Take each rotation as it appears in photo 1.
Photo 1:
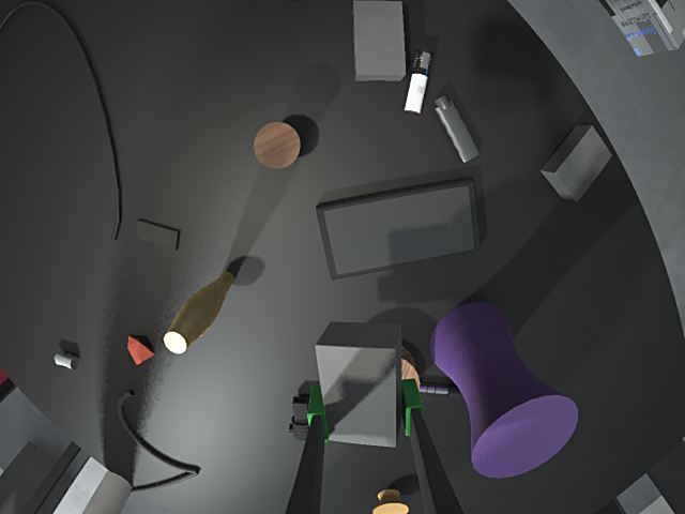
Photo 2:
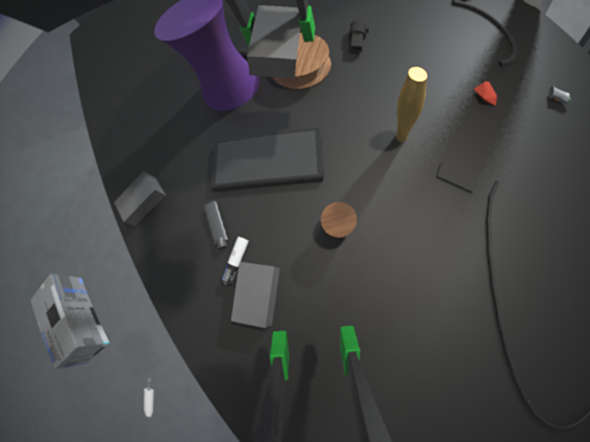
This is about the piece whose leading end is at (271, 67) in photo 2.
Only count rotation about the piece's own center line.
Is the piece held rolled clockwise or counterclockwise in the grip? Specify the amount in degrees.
clockwise, 14 degrees
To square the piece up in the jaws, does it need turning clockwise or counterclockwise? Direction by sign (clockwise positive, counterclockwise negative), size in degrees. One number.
-14
